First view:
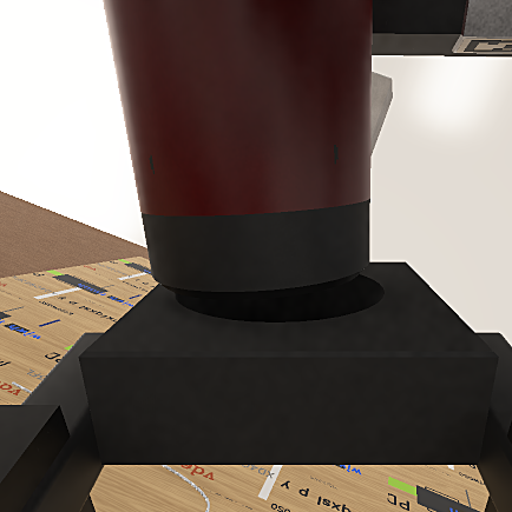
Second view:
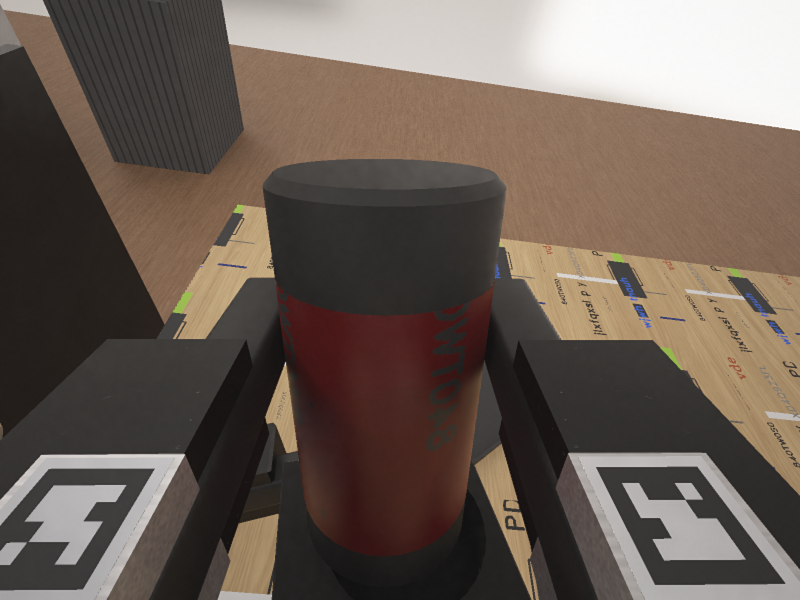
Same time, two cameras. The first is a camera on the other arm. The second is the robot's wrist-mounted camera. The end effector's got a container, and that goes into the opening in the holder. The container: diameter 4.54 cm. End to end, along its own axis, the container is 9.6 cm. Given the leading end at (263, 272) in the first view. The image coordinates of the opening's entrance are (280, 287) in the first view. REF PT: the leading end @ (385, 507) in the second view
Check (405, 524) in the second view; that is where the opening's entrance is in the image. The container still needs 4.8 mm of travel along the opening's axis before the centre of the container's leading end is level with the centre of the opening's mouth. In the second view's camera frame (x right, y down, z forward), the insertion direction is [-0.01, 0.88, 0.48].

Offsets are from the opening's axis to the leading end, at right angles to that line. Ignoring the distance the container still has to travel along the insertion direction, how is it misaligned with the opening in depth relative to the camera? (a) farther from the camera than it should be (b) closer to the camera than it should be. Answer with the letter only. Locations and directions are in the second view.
a
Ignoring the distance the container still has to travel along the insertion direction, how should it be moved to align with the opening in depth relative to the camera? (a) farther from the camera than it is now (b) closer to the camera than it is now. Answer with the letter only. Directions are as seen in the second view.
b
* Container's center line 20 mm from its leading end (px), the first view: (254, 173)
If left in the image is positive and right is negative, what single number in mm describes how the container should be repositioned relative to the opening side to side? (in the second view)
-6.0 mm
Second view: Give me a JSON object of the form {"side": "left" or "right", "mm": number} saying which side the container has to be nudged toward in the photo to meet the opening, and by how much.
{"side": "right", "mm": 6.0}
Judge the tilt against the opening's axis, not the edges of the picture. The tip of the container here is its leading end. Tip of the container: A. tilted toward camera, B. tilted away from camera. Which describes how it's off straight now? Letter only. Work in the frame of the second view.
A
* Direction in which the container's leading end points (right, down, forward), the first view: [0.05, 0.92, 0.39]
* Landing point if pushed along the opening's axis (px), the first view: (263, 294)
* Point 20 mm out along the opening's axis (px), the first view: (278, 196)
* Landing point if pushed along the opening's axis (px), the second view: (385, 517)
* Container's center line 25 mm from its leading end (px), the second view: (385, 445)
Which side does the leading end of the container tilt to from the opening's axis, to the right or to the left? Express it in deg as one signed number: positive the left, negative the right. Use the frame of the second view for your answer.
0
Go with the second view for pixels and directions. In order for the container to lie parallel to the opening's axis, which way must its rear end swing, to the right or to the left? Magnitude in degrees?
0°
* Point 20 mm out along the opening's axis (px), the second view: (407, 481)
